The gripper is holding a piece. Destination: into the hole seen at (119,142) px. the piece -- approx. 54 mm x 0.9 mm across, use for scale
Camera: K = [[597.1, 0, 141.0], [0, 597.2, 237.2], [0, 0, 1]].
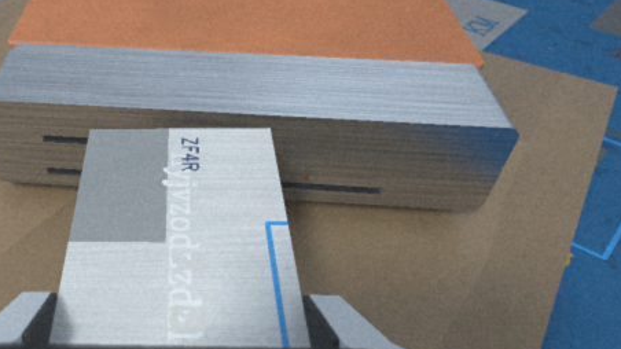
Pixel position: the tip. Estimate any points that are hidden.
(179, 129)
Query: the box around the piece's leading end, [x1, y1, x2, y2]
[94, 127, 265, 131]
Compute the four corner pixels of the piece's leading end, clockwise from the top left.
(94, 128), (265, 127), (265, 130), (94, 131)
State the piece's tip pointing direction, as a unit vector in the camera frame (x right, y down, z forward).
[0.05, -0.70, 0.71]
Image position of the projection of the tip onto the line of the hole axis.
(111, 182)
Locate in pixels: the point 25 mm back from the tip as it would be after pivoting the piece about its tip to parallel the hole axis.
(174, 181)
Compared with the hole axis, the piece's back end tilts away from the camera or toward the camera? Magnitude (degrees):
0 degrees
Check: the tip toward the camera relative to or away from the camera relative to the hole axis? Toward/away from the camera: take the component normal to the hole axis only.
toward
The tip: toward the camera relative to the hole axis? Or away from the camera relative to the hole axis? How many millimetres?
24.8 mm toward
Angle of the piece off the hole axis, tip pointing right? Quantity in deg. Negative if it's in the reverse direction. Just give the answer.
-3
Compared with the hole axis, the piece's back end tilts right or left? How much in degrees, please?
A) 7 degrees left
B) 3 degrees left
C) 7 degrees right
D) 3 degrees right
D
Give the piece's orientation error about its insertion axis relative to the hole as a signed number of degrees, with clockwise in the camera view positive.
-2°
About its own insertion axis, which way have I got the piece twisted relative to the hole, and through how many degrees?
Counterclockwise, through 2 degrees.
